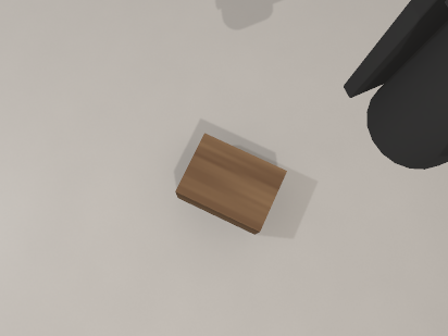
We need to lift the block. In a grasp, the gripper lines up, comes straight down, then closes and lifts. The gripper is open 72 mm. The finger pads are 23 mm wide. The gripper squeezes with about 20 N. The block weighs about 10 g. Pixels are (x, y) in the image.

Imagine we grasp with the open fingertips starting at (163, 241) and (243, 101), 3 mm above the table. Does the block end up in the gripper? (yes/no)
yes
